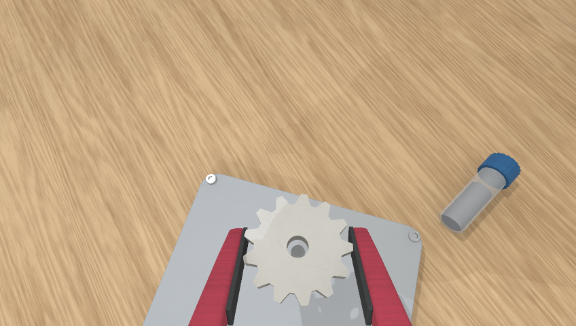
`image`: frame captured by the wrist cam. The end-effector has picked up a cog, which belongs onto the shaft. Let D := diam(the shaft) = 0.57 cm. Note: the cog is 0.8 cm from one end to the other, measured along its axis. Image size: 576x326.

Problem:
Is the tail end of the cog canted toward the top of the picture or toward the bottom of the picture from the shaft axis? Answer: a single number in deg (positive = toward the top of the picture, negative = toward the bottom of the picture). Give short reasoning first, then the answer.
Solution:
Bottom at [297, 250]
10 mm back along its center line: [297, 245]
If it were straight, that would be at [297, 245]
The difference has a component of 0.0 px toward the top of the picture
At about 2.91 px/mm, that's 0.0 / 2.91 = 0.0 mm
Its tail end leans asin(0.0 / 10) = 0° that way
So: 0

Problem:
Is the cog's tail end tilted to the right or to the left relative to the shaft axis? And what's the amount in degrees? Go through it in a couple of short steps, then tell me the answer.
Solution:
Bottom at [297, 250]
10 mm back along its center line: [297, 245]
If it were straight, that would be at [297, 245]
The difference has a component of 0.0 px to the right
At about 2.87 px/mm, that's 0.0 / 2.87 = 0.0 mm
Its tail end leans asin(0.0 / 10) = 0° that way
So: 0°

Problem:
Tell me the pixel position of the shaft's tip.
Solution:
[297, 251]

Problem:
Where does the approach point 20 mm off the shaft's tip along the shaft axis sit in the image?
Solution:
[298, 242]

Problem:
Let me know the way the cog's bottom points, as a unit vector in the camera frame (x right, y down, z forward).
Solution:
[0.02, 0.39, 0.92]

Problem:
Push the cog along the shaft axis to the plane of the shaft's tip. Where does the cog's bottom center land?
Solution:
[297, 254]

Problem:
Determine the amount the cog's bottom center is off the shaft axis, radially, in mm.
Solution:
1.1 mm
